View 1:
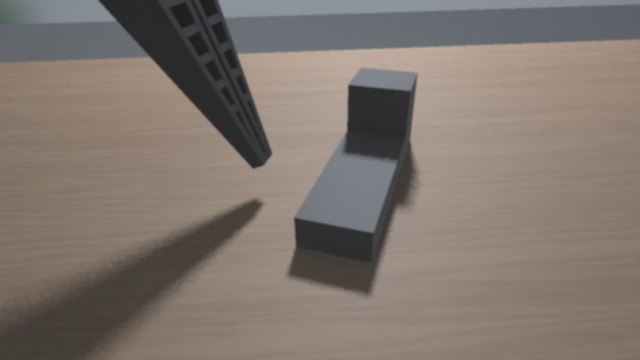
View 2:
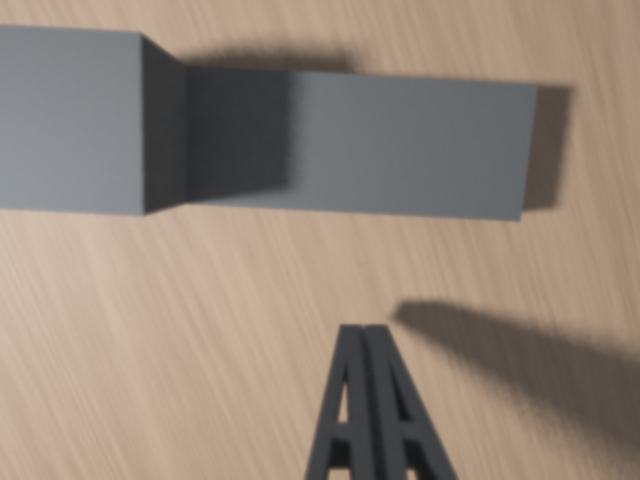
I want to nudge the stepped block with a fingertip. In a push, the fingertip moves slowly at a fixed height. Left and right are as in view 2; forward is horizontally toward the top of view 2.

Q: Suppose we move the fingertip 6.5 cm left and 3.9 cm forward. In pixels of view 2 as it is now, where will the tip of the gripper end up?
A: (75, 165)

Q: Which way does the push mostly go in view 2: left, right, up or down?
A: left

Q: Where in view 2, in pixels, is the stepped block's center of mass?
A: (245, 140)

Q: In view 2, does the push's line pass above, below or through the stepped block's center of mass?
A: Below it

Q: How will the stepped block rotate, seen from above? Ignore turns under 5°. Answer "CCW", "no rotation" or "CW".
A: CW

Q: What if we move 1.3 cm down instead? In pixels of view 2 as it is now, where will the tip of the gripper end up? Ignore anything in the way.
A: (358, 315)

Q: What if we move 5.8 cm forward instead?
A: (367, 77)

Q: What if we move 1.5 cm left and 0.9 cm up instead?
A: (296, 347)
